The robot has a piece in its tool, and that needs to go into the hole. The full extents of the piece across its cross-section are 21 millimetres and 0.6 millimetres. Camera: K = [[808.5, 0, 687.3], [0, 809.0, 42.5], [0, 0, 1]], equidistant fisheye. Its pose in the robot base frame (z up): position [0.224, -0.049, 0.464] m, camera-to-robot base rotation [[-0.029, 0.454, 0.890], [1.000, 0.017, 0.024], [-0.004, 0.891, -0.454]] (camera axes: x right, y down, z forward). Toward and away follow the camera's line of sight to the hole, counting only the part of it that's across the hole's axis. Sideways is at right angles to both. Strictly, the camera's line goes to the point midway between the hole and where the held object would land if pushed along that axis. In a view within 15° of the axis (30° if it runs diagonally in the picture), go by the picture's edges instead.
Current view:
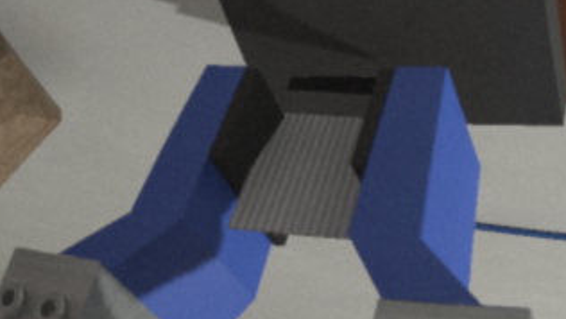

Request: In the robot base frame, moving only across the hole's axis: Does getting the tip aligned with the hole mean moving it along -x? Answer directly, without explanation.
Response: no
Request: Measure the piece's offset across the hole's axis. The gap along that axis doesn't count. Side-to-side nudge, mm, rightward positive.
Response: 2 mm
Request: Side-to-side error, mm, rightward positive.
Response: -2 mm
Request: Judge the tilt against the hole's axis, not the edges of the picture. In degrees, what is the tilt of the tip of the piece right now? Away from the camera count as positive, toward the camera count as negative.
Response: +12°
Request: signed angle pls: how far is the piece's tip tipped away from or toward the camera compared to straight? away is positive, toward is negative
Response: +12°
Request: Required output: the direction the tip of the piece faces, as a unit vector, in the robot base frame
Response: [0.52, -0.12, -0.84]
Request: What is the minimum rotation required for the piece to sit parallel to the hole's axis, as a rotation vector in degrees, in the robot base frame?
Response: [7, 9, 3]
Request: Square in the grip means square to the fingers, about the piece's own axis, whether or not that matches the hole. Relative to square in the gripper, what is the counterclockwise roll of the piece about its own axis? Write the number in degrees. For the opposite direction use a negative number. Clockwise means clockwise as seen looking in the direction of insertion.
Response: -9
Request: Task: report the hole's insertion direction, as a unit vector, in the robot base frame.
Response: [0.39, 0.01, -0.92]
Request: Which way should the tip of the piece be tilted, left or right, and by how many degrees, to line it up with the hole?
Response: Right, 2 degrees
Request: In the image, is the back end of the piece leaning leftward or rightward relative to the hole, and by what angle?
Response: Rightward, 2°
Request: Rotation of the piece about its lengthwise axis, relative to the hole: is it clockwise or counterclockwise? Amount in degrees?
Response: clockwise, 9°
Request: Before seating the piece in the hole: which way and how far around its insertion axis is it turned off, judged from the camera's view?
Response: clockwise 9°
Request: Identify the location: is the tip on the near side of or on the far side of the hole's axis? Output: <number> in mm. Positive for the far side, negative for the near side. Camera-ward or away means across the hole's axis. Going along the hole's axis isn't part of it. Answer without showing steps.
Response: -3
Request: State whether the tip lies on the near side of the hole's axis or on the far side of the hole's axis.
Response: near side
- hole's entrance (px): (363, 81)
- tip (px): (351, 81)
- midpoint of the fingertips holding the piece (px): (342, 118)
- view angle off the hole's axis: 48°
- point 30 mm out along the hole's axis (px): (308, 219)
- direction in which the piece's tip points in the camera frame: [-0.14, -0.52, 0.84]
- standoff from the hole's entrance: 4 mm
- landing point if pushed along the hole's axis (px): (357, 66)
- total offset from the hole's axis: 3 mm
